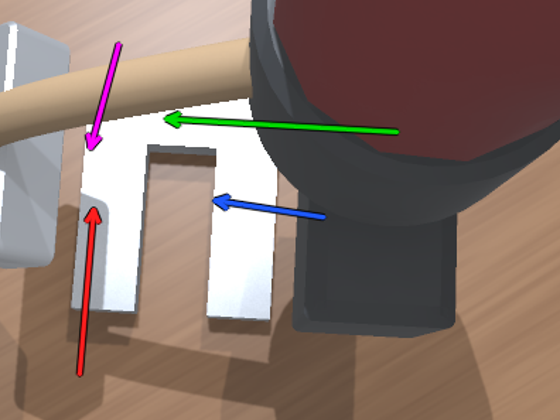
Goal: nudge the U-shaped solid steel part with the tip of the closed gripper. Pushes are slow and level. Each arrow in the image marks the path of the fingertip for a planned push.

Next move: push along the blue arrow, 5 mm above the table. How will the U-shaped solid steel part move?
It slides along with almost no turn.

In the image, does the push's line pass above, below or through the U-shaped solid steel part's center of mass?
Through it

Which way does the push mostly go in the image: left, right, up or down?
left
